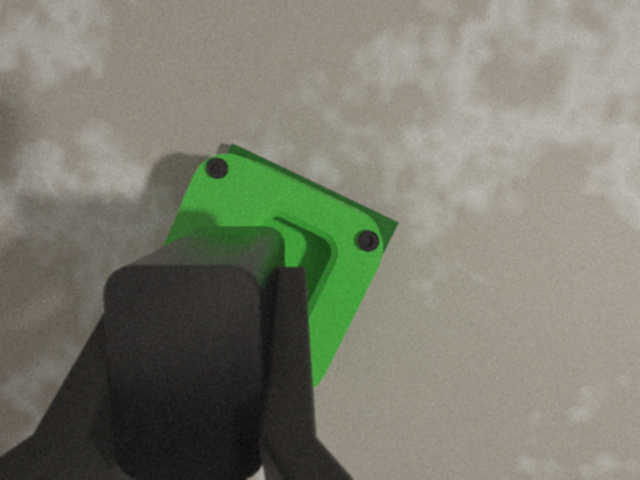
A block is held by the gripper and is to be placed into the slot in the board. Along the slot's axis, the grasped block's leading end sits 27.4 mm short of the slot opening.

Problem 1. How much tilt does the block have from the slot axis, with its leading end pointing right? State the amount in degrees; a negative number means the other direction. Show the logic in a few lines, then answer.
Leading end at (239, 294)
30 mm back along its center line: (204, 348)
If it were straight, that would be at (183, 336)
The difference has a component of 19.8 px right
At about 6.53 px/mm, that's 19.8 / 6.53 = 3.0 mm
Its rear end leans asin(3.0 / 30) = 6° that way, so its leading end points left
Answer: -6

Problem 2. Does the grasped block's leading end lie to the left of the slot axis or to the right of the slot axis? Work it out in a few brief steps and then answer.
Leading end at (239, 294), slot at (277, 278)
Gap along the axis ≈ 27.4 mm
Pushed straight in, it lands at (266, 273)
Its miss has a component of 10.5 px left
Scale that way ≈ 3.63 px/mm
Offset = 10.5 / 3.63 = 2.9 mm
Answer: left

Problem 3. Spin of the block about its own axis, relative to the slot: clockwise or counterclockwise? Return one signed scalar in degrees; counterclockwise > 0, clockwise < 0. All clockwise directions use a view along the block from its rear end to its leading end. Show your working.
Across its leading end, its midline runs from (192, 294) to (285, 294)
Matched to the slot, that would run from (196, 275) to (281, 313)
So it's rolled about 25° counterclockwise
Answer: 25

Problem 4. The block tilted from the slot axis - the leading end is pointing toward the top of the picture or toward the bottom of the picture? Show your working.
Leading end at (239, 294)
30 mm back along its center line: (204, 348)
If it were straight, that would be at (183, 336)
The difference has a component of 12.0 px toward the bottom of the picture
At about 6.58 px/mm, that's 12.0 / 6.58 = 1.8 mm
Its rear end leans asin(1.8 / 30) = 3° that way, so its leading end points toward the top of the picture
Answer: up

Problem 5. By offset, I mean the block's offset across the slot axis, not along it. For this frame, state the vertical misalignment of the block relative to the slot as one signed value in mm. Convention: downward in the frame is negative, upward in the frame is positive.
+1.4 mm

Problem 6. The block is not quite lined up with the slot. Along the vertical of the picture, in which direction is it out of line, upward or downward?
Upward

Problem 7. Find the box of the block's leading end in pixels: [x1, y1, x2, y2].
[189, 225, 286, 360]
